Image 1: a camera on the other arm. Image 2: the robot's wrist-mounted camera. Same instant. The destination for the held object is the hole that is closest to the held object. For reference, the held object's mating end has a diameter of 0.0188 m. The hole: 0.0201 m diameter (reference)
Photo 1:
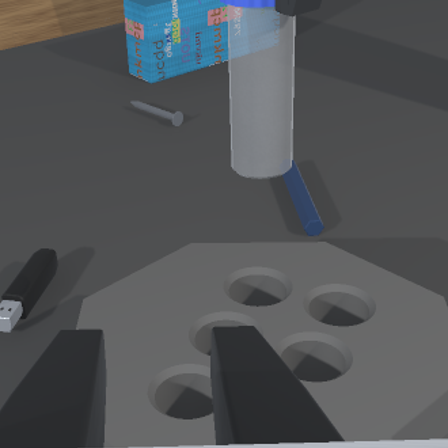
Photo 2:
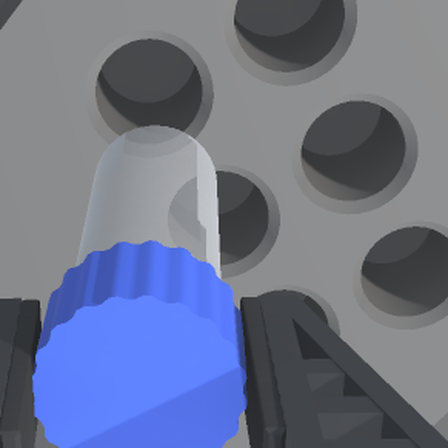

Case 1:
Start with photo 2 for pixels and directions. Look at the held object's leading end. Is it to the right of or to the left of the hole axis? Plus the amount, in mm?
0 mm

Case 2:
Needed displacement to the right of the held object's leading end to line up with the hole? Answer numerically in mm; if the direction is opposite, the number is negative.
0

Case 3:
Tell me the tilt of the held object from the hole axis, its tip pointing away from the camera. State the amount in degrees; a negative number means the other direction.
0
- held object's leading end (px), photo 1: [261, 167]
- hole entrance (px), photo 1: [257, 285]
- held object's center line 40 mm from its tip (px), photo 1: [261, 35]
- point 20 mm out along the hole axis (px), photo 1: [259, 236]
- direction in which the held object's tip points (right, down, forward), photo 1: [0.06, 0.81, 0.58]
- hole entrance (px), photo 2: [149, 95]
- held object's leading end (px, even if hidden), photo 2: [155, 182]
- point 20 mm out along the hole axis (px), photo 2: [150, 130]
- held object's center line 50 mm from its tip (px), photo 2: [143, 331]
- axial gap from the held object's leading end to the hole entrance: 45 mm
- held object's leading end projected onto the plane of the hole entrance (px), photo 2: [151, 96]
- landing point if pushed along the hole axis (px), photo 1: [258, 286]

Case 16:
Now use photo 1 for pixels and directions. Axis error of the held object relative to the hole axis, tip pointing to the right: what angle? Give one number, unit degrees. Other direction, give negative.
1

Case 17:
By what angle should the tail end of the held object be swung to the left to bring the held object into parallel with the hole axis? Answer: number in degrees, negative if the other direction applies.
-1
